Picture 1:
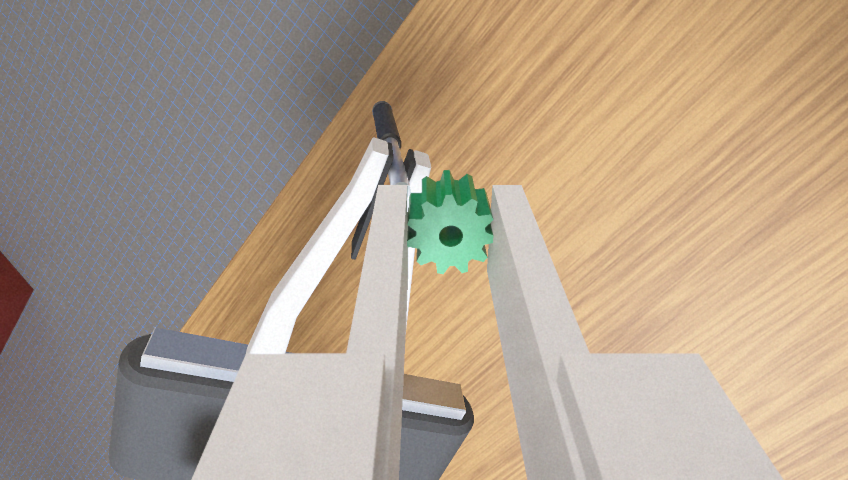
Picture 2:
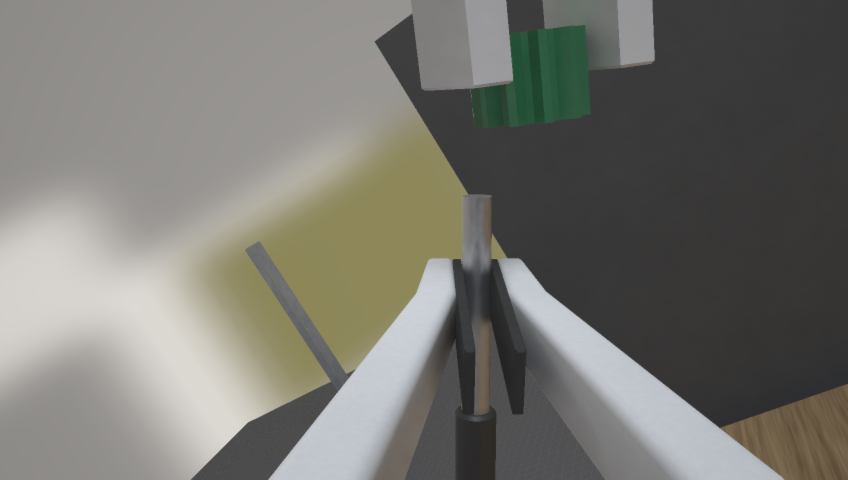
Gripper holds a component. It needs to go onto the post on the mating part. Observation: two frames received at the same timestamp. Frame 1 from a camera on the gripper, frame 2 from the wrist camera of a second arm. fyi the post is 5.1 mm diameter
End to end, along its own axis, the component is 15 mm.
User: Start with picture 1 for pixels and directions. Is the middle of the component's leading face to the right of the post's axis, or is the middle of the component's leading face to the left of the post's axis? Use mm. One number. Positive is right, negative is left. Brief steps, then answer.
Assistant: Leading end at (448, 208), post at (401, 190)
Gap along the axis ≈ 12.9 mm
Pushed straight on, it lands at (440, 188)
Its miss has a component of 37.8 px right
Scale that way ≈ 3.78 px/mm
Offset = 37.8 / 3.78 = 10.0 mm
=> +10.0
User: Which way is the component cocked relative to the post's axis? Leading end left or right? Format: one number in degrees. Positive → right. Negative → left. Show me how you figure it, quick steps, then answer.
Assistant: Leading end at (448, 208)
10 mm back along its center line: (450, 226)
If it were straight, that would be at (455, 226)
The difference has a component of 5.6 px left
At about 4.38 px/mm, that's 5.6 / 4.38 = 1.3 mm
Its tail end leans asin(1.3 / 10) = 7° that way, so its leading end points right
=> +7
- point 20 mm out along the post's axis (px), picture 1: (409, 224)
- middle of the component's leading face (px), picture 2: (531, 119)
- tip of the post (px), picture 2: (477, 196)
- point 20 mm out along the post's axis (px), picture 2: (478, 77)
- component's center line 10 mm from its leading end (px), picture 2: (526, 60)
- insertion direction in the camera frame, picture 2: [0.01, 0.98, 0.18]
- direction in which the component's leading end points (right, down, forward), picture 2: [0.12, 0.96, 0.24]
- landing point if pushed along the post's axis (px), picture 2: (530, 193)
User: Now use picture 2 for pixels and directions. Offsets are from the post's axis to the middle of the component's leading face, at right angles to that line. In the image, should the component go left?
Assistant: Yes
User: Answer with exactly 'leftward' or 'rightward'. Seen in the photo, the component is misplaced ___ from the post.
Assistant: rightward
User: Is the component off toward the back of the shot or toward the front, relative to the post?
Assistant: Toward the back
